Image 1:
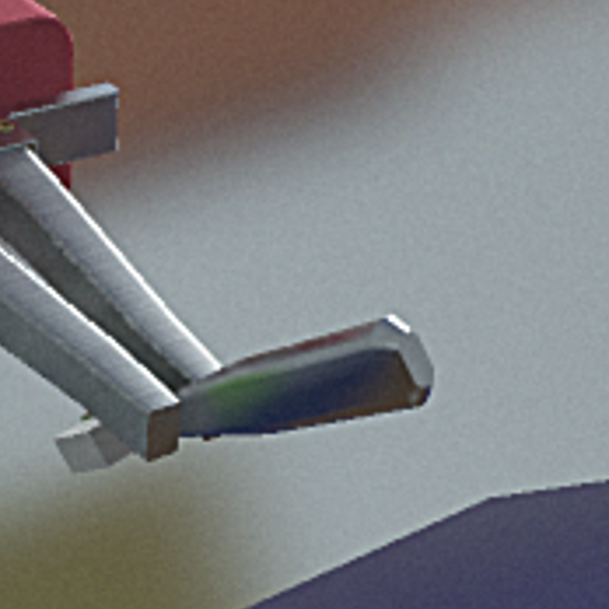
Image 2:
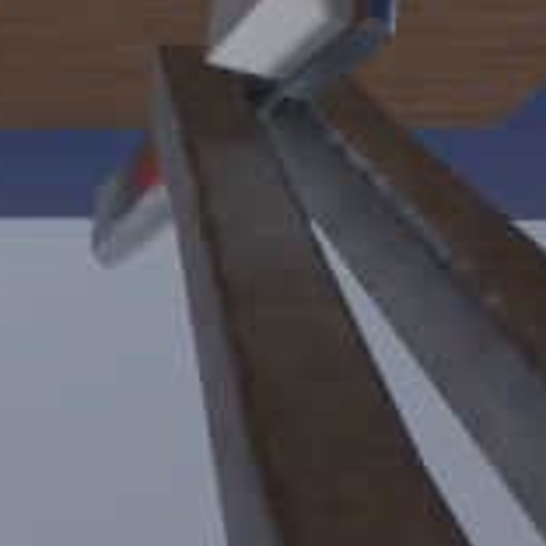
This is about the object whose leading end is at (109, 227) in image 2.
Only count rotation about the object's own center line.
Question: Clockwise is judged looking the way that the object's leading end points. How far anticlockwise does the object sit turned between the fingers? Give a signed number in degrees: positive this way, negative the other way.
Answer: -12
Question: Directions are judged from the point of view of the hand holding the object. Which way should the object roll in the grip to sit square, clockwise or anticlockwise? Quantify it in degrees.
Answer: 12° anticlockwise
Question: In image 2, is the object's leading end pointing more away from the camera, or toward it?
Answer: away
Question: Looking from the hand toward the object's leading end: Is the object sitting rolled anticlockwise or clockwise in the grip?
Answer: clockwise
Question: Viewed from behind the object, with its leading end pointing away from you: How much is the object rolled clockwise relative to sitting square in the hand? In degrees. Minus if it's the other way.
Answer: 12
